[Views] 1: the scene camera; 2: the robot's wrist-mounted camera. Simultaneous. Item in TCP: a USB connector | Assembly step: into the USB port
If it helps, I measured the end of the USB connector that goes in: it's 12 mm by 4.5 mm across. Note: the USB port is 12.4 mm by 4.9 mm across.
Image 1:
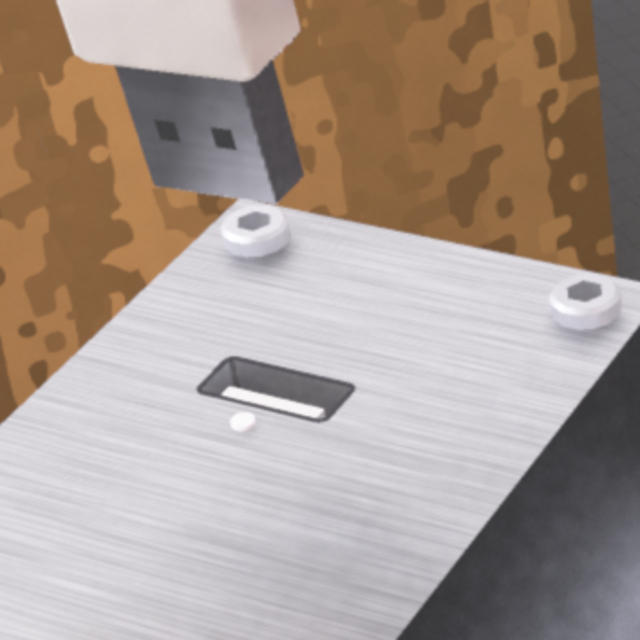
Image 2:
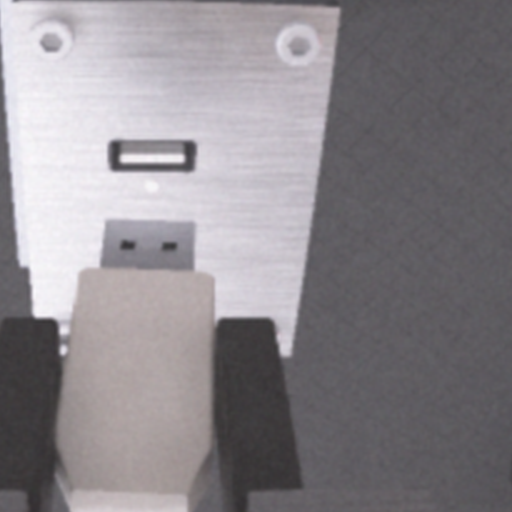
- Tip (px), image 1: (229, 182)
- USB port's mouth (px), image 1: (275, 388)
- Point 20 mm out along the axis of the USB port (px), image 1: (230, 188)
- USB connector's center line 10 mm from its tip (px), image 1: (196, 71)
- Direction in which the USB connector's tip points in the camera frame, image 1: [0.11, 0.72, 0.68]
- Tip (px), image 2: (150, 231)
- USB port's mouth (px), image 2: (152, 156)
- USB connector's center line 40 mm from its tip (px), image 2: (132, 470)
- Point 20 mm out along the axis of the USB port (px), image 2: (154, 234)
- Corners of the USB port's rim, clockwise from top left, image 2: (111, 142), (193, 142), (192, 170), (111, 169)
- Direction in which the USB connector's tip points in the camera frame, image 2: [0.06, -0.71, 0.71]
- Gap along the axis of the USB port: 20.2 mm
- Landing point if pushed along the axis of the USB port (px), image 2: (149, 152)
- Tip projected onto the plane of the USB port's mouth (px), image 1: (274, 384)

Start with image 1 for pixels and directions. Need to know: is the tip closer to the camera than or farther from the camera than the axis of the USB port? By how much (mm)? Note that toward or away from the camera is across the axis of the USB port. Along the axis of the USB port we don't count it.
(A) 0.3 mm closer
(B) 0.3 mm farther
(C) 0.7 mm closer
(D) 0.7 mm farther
D

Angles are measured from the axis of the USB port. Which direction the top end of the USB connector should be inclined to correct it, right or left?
It should be inclined to the right.

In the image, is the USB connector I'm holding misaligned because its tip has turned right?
Yes
